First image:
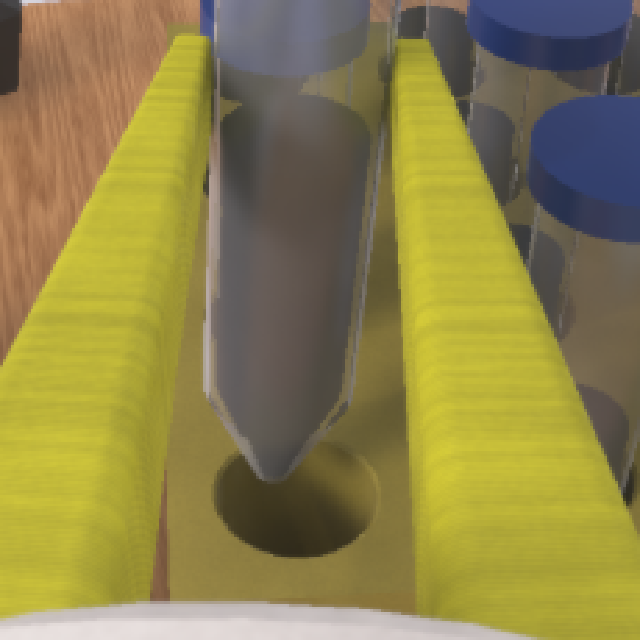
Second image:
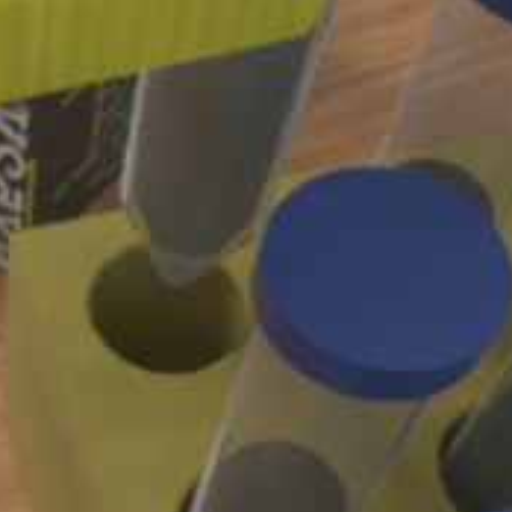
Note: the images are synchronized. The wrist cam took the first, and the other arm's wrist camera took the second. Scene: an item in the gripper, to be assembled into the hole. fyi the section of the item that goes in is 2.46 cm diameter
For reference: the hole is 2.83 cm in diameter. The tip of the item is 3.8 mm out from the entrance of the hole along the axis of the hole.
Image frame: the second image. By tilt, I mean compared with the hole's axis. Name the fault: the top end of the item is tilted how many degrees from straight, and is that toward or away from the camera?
2 degrees toward the camera
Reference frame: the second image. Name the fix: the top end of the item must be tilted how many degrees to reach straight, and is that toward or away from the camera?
2 degrees away from the camera
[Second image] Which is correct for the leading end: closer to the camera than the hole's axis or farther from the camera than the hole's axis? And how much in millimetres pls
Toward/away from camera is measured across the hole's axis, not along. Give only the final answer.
farther, 5 mm
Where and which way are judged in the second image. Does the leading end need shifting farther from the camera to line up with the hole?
no
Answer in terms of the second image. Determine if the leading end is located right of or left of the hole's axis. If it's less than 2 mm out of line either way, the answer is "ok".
ok
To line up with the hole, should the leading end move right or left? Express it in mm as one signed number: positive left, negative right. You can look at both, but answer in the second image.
0
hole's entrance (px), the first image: (297, 493)
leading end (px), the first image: (272, 469)
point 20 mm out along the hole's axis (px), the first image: (299, 416)
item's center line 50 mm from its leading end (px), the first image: (288, 255)
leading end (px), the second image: (177, 272)
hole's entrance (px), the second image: (168, 306)
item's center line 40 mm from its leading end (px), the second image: (214, 120)
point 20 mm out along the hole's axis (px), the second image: (185, 235)
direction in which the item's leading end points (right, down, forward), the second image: [-0.03, 0.42, 0.91]
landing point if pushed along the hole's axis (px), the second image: (174, 284)
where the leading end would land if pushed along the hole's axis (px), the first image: (272, 483)
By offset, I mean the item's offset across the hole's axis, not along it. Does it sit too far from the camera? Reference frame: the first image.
Yes.
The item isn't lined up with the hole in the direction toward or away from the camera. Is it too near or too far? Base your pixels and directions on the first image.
Too far
